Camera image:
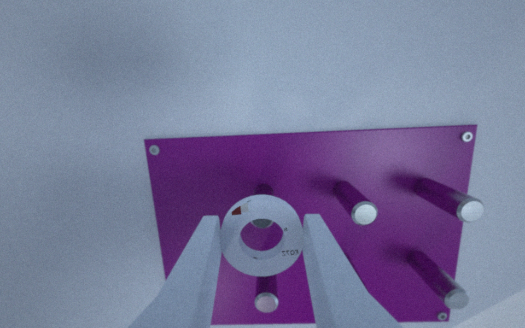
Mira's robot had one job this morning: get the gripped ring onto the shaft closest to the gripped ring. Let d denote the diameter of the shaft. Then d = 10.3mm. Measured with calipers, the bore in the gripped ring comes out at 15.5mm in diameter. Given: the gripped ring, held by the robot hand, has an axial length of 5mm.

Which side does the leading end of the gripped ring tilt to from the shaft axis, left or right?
left
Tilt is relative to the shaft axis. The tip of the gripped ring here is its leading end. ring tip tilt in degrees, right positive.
-3
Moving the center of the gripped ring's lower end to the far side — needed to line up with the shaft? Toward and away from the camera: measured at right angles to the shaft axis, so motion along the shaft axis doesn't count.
no
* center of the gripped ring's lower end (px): (261, 231)
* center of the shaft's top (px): (261, 217)
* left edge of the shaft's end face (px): (251, 217)
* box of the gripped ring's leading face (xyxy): [221, 194, 301, 266]
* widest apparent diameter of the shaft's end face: 21 px
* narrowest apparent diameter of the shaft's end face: 19 px
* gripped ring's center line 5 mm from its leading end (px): (261, 239)
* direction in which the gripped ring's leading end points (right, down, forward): [-0.02, -0.22, 0.97]
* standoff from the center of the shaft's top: 9.6 mm
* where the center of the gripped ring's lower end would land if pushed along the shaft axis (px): (262, 219)
